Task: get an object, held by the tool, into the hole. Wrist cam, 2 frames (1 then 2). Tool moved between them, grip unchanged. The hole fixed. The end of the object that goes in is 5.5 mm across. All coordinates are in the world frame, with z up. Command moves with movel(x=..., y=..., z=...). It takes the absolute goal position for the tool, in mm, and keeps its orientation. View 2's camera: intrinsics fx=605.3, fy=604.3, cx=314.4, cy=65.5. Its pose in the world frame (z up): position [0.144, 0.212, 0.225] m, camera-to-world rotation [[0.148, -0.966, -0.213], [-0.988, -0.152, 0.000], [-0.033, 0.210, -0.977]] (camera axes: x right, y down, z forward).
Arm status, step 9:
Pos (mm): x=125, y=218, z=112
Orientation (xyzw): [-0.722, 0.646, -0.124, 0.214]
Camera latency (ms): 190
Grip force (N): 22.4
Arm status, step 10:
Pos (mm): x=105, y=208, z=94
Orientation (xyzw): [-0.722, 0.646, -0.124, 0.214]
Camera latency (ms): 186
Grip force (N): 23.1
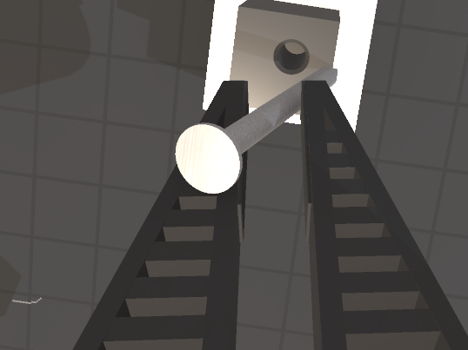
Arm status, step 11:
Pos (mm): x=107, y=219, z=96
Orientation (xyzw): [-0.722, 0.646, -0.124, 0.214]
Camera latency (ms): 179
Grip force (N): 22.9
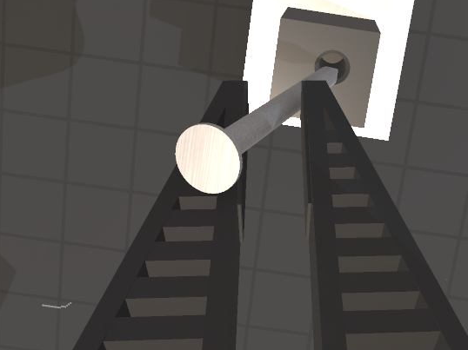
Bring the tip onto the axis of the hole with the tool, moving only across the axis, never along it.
movel(x=107, y=220, z=96)
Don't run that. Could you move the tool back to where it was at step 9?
movel(x=125, y=218, z=112)
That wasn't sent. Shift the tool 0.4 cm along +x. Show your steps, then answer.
Now at x=107, y=219, z=96
Move by x=4, y=0, z=0
x: 107 + 4 = 111
y: 219 + 0 = 219
z: 96 + 0 = 96
=> movel(x=111, y=219, z=96)
